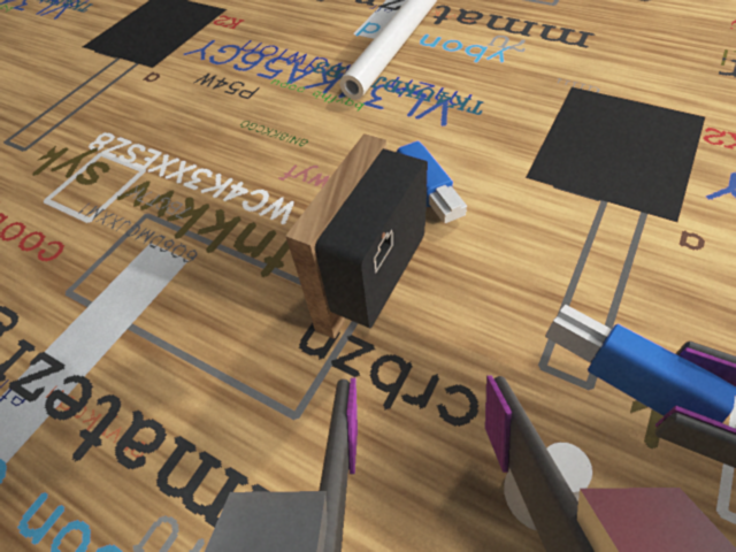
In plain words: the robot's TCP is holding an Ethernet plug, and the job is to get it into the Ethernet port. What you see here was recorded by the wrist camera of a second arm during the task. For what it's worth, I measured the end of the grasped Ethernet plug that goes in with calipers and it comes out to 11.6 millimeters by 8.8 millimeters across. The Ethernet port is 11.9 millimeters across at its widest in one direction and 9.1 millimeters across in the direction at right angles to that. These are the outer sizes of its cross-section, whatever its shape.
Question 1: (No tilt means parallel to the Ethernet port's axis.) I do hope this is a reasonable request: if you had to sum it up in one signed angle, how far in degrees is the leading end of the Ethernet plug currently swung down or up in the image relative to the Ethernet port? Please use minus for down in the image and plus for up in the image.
+9°

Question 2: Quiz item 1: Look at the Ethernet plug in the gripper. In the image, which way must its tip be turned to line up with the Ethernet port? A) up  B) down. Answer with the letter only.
B

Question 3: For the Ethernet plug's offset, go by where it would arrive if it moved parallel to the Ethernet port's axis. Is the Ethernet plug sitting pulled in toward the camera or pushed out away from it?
Pushed out away from the camera, 6.3 mm.

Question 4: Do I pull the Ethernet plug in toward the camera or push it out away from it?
Pull it in toward the camera, 6.3 mm.

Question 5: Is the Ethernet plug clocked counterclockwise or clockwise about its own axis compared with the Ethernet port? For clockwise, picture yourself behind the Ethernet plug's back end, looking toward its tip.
clockwise

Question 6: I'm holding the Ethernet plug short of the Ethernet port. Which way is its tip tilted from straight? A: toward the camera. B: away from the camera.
B

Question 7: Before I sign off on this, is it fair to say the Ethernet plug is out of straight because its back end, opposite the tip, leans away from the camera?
No

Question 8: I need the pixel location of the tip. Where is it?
(554, 320)

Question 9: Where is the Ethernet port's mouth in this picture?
(383, 251)

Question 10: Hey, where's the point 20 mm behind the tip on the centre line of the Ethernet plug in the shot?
(617, 355)

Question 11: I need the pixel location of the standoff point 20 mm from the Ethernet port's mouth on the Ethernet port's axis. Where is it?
(438, 271)

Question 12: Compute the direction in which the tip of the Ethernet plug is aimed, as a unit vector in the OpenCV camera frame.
[-0.77, -0.48, 0.43]

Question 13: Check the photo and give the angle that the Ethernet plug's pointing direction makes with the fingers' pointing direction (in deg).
12

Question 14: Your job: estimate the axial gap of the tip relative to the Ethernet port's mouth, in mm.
58.9

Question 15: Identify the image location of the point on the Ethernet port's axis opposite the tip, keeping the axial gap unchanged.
(558, 314)

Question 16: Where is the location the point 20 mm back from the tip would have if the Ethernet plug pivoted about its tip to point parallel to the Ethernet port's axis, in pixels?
(621, 345)

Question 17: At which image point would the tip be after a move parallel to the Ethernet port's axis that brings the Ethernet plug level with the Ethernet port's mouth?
(386, 259)

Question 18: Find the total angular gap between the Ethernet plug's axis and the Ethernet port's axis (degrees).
12
